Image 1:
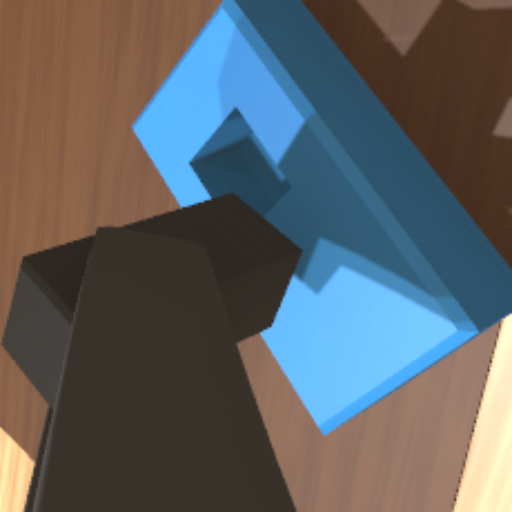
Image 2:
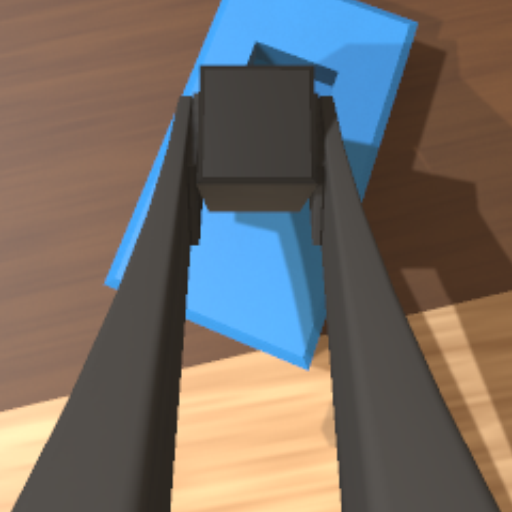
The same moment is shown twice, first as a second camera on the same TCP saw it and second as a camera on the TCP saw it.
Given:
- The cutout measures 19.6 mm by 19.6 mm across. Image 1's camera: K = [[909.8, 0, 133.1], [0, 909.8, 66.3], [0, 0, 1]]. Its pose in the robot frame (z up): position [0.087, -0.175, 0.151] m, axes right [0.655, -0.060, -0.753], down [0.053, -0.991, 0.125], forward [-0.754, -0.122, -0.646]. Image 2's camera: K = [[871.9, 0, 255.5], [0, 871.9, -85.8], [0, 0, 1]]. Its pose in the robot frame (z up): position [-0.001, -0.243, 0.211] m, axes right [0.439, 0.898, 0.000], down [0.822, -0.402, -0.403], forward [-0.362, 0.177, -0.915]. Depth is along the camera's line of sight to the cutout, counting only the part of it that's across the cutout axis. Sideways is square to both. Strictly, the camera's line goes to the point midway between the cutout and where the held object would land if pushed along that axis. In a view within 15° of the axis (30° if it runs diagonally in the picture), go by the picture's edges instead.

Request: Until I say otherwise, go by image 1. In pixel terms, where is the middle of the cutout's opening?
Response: [237, 174]
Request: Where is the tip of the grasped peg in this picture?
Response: [255, 257]
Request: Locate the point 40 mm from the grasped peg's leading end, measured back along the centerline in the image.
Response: [86, 322]
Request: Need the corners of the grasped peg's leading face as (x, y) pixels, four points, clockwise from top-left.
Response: [238, 198], [300, 250], [272, 318], [214, 264]
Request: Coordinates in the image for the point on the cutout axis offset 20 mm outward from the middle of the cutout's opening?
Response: [163, 196]
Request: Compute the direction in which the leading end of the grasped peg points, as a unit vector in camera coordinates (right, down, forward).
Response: [0.75, -0.12, 0.65]
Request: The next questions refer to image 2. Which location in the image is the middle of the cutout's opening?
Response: [281, 97]
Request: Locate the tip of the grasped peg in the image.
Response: [254, 166]
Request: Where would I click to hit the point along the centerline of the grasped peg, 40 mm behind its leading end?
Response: [256, 132]
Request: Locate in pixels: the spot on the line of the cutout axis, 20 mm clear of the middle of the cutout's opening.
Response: [284, 75]
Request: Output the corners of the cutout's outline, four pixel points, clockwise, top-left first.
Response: [255, 41], [338, 71], [309, 156], [223, 123]
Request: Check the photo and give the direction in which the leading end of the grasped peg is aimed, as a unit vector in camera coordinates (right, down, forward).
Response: [-0.01, 0.40, 0.92]
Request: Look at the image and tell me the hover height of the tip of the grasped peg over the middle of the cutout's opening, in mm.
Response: 8.5 mm
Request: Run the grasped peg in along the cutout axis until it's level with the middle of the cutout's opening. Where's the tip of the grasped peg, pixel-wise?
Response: [254, 171]
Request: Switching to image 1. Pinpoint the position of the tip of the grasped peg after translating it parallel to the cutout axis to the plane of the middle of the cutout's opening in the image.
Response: [285, 246]
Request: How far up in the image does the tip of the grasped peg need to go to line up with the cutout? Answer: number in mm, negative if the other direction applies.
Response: 15.9
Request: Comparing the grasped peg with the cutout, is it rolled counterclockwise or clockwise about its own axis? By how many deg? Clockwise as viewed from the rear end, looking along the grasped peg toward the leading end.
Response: Counterclockwise, 21 degrees
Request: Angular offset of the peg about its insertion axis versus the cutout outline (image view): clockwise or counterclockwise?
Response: counterclockwise
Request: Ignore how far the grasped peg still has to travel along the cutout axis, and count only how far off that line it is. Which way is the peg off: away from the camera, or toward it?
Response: toward
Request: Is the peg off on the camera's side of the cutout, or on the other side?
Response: the camera's side
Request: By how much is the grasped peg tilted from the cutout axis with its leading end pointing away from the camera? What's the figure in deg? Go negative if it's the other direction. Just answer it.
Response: 1
